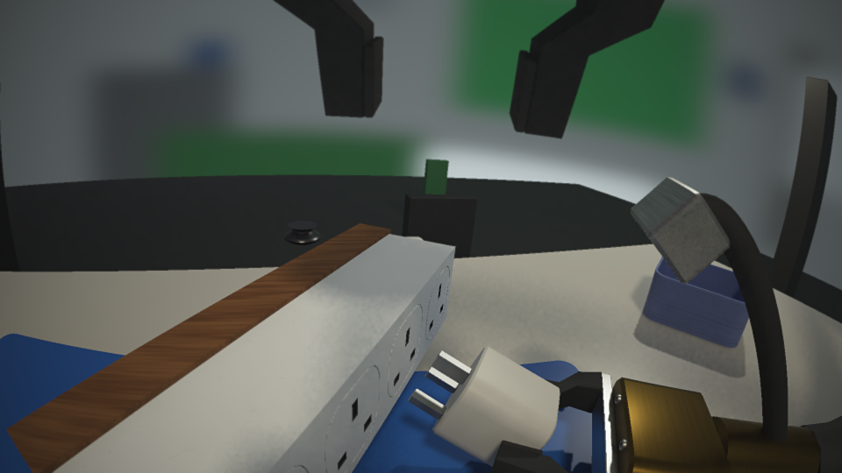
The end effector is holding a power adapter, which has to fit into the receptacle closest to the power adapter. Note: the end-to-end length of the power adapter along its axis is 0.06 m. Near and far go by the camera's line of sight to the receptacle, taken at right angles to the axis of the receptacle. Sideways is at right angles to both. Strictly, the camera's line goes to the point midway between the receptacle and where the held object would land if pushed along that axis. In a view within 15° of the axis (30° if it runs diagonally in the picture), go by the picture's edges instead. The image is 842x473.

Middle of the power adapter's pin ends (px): (428, 368)
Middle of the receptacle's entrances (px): (406, 350)
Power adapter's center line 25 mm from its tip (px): (474, 396)
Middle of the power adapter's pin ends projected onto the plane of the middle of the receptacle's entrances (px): (405, 362)
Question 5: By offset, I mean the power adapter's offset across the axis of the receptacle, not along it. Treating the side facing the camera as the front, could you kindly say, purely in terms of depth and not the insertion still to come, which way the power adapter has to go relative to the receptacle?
Toward the front
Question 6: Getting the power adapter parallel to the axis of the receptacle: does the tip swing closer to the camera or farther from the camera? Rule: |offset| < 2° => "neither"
Farther
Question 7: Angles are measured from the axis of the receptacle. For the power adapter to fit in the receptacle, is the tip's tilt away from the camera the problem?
No
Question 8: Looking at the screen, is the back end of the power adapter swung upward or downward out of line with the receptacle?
downward
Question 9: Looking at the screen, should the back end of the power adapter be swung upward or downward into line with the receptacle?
upward
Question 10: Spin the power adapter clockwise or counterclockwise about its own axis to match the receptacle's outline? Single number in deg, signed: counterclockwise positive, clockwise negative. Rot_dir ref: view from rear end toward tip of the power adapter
2.1
